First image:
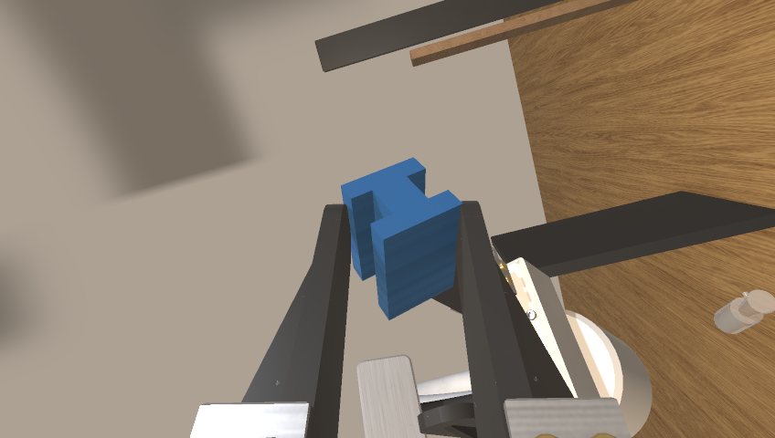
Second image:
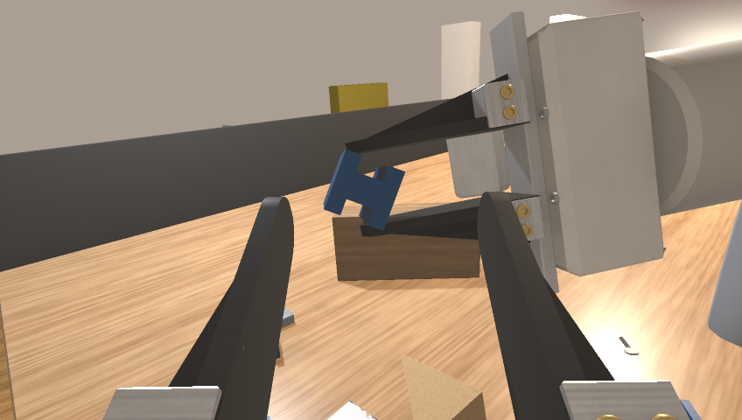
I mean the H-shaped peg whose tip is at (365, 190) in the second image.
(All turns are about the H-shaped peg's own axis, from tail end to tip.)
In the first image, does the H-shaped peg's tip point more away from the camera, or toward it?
away

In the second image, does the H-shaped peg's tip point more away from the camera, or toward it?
toward

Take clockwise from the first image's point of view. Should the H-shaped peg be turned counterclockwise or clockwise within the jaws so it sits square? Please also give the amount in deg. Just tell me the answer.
30.5° clockwise

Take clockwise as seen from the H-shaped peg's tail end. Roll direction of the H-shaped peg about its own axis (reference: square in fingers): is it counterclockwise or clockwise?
counterclockwise

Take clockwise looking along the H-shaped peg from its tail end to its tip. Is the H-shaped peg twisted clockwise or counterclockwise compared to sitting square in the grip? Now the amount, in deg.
30.5° counterclockwise

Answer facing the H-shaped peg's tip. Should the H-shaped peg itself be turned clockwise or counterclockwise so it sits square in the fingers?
counterclockwise
